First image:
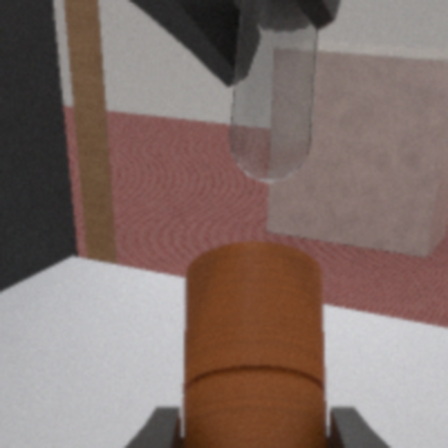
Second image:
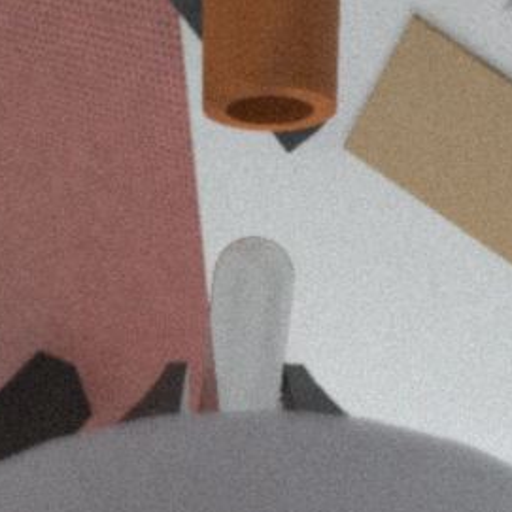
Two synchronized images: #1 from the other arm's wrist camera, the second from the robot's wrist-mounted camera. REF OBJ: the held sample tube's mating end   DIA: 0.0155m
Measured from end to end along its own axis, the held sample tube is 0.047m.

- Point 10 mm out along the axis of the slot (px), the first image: (253, 228)
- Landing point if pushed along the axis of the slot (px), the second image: (260, 115)
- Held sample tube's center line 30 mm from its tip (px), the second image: (240, 395)
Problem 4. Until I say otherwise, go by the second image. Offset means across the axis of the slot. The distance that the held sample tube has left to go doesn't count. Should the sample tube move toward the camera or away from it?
toward
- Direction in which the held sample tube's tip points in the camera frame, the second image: [0.11, -0.99, -0.12]
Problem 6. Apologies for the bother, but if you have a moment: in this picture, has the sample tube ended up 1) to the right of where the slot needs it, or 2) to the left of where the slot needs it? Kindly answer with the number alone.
2
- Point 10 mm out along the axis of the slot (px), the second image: (268, 168)
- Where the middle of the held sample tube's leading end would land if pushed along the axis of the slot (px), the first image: (268, 280)
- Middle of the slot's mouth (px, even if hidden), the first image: (253, 278)
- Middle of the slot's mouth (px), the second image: (269, 111)
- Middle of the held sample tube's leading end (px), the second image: (258, 237)
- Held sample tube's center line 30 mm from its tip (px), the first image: (278, 36)
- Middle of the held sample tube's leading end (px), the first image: (267, 174)
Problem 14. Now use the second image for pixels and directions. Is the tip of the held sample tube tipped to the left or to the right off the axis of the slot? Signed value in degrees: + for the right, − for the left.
+6
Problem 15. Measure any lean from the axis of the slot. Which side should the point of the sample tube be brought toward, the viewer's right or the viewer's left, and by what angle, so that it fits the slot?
The viewer's left, 6°
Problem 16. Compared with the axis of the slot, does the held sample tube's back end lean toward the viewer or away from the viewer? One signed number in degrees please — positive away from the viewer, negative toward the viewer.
0
